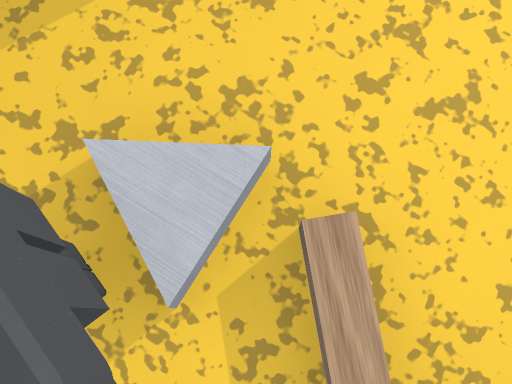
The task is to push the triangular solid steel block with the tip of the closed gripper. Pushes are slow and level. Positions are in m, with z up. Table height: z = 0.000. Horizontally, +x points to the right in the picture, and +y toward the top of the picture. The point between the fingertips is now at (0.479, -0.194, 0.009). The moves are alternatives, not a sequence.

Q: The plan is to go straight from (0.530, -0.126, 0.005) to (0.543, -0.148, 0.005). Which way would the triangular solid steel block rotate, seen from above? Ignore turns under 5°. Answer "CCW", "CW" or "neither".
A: CW

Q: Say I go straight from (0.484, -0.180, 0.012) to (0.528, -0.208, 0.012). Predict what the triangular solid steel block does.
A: It slides, and turns counterclockwise by about 15° (seen from above).

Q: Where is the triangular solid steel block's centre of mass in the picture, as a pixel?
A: (177, 200)

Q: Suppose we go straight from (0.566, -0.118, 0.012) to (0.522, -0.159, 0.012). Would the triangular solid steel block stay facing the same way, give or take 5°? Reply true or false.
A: false

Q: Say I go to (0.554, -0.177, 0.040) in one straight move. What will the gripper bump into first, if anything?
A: The triangular solid steel block

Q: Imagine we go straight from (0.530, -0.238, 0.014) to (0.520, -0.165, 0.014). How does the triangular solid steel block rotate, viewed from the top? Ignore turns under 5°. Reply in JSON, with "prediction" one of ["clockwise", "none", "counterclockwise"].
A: {"prediction": "clockwise"}

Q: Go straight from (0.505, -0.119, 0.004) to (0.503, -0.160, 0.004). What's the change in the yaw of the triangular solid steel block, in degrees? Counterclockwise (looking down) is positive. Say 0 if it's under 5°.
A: 41

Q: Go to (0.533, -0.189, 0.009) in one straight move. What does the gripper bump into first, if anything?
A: The triangular solid steel block

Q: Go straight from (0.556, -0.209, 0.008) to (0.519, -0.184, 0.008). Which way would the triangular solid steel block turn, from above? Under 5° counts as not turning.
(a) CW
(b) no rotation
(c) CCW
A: a

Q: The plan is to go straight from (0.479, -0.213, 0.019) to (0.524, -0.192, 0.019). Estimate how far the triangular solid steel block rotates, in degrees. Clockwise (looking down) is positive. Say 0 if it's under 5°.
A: -23

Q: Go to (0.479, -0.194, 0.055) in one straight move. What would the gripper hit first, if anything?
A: Nothing

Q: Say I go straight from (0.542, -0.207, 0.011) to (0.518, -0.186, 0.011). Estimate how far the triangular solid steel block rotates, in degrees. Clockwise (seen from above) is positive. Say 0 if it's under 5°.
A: 29
